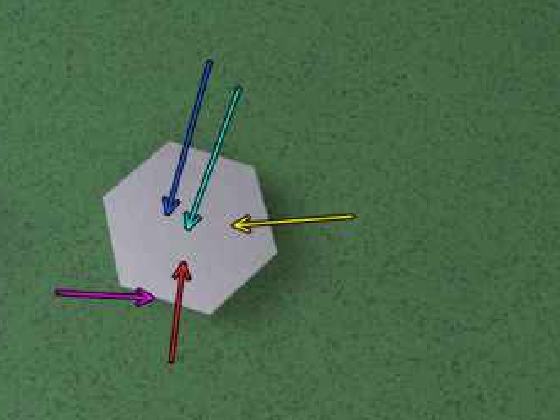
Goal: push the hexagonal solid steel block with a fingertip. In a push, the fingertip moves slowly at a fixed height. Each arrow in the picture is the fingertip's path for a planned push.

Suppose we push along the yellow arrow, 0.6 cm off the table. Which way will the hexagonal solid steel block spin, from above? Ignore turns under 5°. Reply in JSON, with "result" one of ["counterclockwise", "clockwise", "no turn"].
{"result": "no turn"}

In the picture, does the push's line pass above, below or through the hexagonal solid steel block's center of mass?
Through it

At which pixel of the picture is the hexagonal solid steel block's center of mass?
(187, 229)

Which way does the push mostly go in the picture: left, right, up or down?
left
